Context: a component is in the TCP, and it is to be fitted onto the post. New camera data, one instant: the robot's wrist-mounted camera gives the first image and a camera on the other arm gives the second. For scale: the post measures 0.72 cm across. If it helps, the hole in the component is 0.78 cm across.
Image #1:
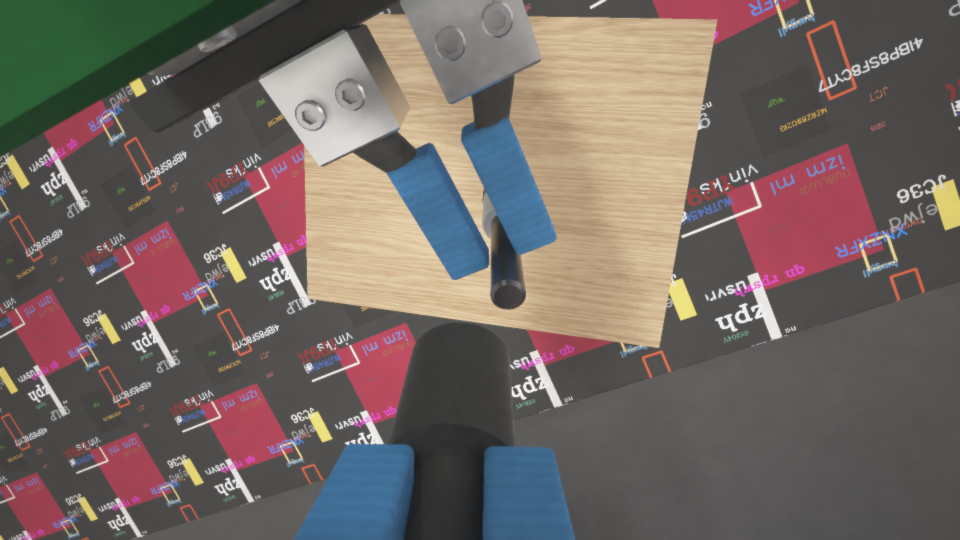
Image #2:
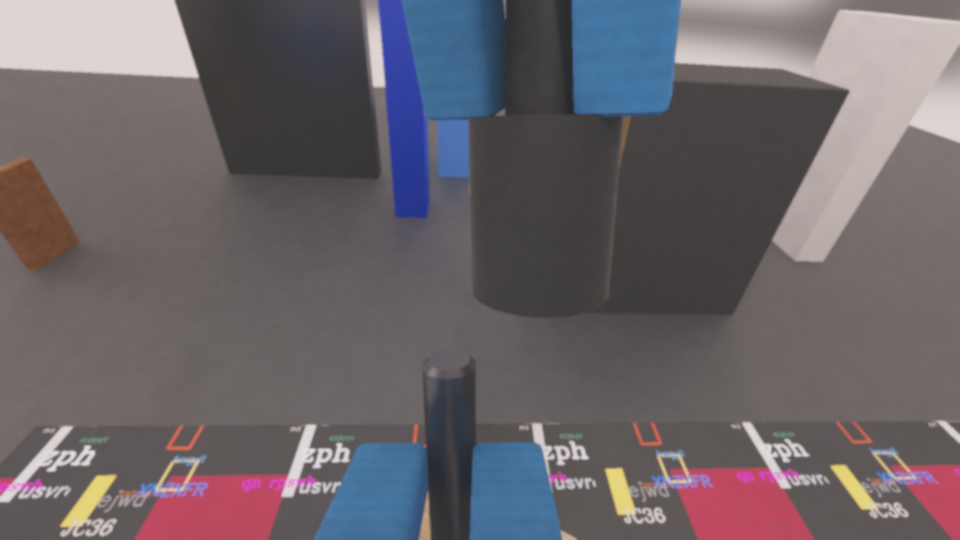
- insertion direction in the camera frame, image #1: [0.01, -0.47, 0.88]
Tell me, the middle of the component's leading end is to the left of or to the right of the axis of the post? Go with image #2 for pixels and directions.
right
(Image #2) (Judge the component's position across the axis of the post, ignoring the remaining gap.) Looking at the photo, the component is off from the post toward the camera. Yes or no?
No
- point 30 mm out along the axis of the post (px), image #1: (515, 418)
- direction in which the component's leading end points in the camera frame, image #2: [0.01, 0.96, 0.29]
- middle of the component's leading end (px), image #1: (460, 362)
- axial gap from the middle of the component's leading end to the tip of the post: 8 mm
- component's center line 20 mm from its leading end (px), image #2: (542, 143)
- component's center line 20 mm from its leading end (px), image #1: (451, 451)
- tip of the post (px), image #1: (508, 297)
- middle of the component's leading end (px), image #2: (538, 290)
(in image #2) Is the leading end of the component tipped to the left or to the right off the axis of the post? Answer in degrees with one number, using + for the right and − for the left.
0
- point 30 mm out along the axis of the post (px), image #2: (442, 125)
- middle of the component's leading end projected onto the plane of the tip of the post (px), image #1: (463, 336)
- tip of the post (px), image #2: (448, 359)
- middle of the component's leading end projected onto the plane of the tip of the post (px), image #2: (536, 341)
